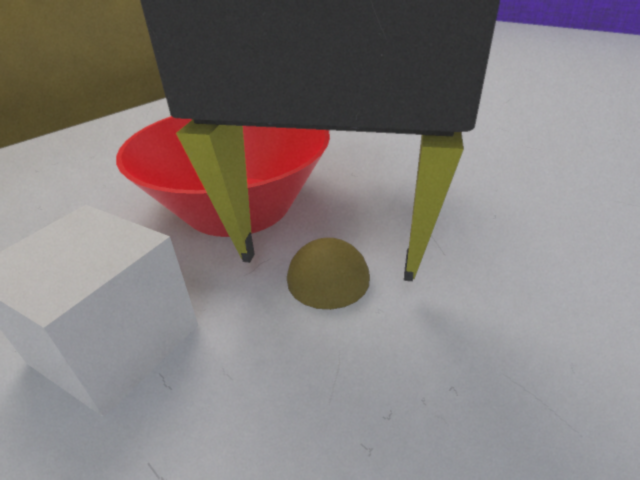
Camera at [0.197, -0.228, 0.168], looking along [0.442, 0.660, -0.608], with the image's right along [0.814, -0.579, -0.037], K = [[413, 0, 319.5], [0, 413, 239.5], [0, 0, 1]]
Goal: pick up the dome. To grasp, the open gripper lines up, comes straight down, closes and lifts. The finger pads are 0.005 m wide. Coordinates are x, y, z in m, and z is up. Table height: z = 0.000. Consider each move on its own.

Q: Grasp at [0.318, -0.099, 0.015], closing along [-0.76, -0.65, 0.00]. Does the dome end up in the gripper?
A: No.

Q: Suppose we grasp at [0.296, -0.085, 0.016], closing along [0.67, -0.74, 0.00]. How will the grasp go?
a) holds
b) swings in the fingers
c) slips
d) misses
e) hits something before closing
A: c
